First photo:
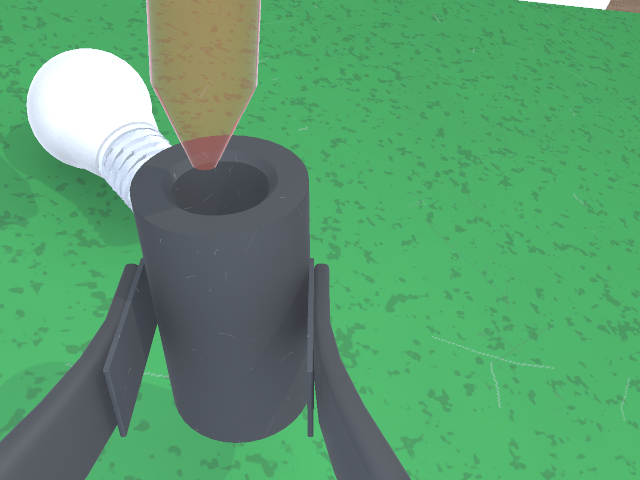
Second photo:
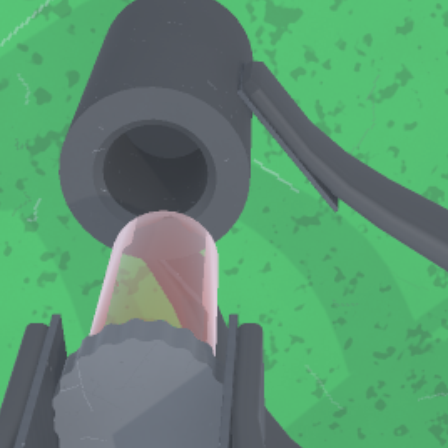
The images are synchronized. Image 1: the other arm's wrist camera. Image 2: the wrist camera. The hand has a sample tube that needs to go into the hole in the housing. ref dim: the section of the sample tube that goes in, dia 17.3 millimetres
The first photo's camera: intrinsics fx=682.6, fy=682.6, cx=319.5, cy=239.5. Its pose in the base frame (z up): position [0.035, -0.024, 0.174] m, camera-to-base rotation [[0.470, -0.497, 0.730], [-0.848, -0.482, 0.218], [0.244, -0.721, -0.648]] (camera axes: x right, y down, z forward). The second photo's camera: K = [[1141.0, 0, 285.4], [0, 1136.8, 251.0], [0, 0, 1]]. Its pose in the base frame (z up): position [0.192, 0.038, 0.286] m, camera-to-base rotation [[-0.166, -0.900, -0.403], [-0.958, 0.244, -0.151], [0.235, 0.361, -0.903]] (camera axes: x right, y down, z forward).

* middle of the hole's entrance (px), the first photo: [220, 180]
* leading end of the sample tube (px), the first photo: [204, 164]
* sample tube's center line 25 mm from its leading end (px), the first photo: [204, 22]
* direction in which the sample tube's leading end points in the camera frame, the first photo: [-0.10, 0.82, 0.57]
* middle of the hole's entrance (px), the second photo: [154, 176]
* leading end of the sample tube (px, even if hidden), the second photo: [169, 227]
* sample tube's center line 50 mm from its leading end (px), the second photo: [150, 357]
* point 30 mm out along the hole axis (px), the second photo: [138, 258]
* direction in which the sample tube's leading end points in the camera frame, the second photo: [-0.04, -0.37, 0.93]
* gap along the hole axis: 8.0 mm
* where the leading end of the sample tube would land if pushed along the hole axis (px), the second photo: [173, 207]
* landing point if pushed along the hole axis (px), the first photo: [209, 201]
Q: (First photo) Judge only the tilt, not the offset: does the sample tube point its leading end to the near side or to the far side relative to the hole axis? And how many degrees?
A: near side, 3°
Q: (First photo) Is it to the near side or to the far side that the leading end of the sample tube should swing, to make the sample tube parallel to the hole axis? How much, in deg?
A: far side, 3°
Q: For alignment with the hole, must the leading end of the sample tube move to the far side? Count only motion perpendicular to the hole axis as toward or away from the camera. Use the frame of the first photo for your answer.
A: yes
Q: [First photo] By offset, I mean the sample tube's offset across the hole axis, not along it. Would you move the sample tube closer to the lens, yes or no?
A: No
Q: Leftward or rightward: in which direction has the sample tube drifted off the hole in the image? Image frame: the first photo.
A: Leftward
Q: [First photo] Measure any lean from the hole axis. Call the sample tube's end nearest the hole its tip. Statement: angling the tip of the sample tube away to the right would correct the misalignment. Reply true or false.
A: true
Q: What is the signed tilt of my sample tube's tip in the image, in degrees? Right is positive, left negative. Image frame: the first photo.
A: -6°
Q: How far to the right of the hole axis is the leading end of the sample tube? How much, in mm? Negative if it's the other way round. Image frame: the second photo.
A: 4.2
